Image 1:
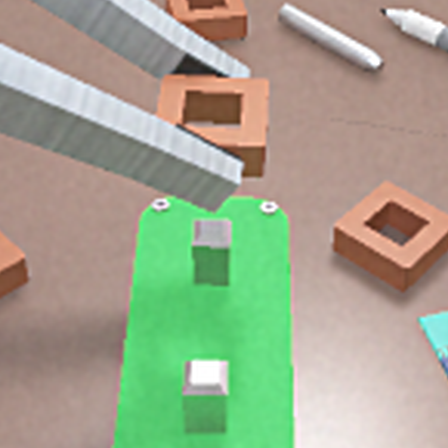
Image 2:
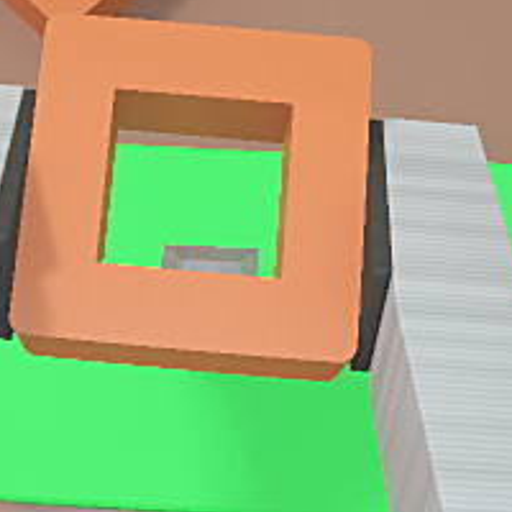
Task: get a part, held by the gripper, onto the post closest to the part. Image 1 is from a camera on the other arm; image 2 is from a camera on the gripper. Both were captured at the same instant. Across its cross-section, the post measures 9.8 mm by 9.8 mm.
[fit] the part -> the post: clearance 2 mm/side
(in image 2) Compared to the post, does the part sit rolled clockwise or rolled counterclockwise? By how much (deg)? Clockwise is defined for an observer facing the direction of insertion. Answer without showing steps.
2.1° clockwise
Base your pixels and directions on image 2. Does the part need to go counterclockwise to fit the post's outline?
Yes
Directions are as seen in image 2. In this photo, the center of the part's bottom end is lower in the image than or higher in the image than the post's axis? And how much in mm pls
0.3 mm higher
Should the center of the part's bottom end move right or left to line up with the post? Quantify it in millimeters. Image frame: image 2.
2.2 mm right
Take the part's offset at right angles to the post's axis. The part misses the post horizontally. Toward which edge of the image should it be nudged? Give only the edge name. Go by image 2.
right
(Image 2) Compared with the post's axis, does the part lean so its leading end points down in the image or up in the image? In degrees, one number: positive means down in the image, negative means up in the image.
0.0
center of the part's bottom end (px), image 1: (212,141)
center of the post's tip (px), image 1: (212,227)
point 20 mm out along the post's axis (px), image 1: (211,166)
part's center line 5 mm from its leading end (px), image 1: (212,124)
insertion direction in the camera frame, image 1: [-0.06, 0.73, 0.69]
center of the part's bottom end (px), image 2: (193,216)
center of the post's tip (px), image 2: (209,288)
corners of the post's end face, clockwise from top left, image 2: (181,259), (239,262), (237,318), (178,315)
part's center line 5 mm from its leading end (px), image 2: (195,198)
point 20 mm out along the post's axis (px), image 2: (217,238)
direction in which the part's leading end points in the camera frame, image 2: [0.02, 0.32, 0.95]
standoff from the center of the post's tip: 26.0 mm
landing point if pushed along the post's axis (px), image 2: (187,286)
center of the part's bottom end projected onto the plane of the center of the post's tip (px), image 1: (212,221)
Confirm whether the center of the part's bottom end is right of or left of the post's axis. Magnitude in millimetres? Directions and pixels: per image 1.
0.2 mm right
